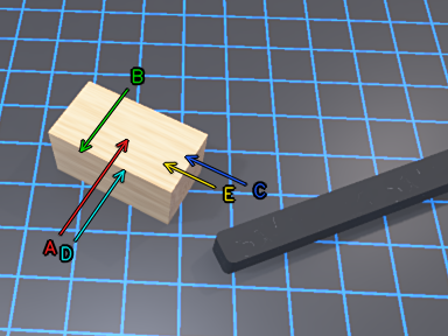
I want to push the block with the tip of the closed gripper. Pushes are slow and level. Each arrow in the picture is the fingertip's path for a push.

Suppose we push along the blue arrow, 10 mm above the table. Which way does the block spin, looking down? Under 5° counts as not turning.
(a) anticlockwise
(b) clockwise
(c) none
a
